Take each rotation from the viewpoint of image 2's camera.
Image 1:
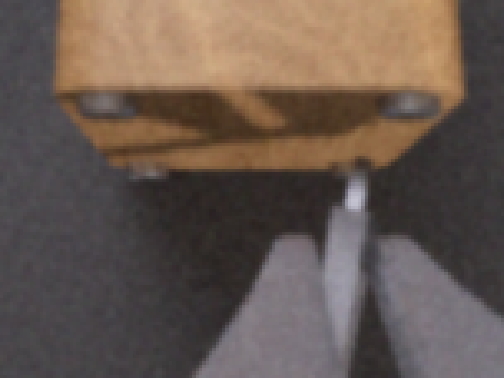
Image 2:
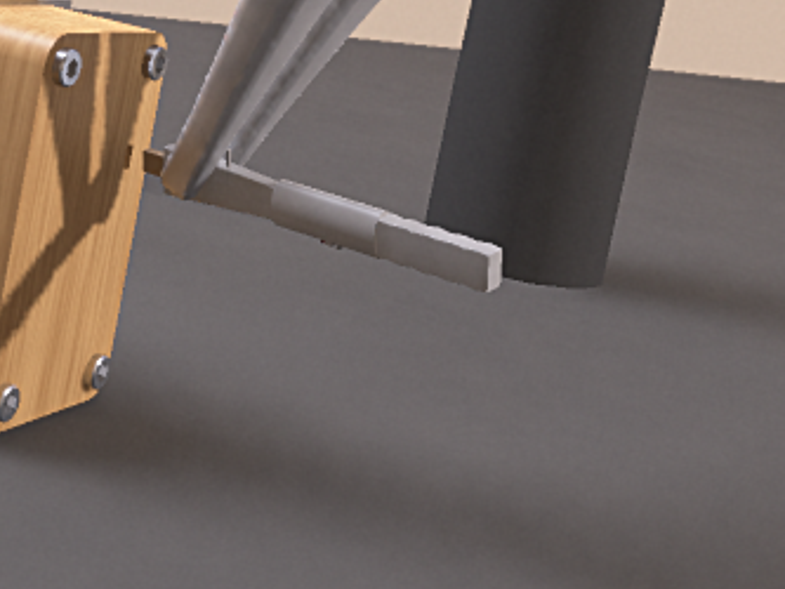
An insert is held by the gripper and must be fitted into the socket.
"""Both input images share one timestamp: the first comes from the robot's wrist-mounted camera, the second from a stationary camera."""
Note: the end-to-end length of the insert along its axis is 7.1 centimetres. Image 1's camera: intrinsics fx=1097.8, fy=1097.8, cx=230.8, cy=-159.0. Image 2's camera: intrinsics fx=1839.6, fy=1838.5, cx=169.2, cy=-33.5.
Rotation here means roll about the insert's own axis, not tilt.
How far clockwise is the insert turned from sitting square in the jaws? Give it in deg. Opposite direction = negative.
-14
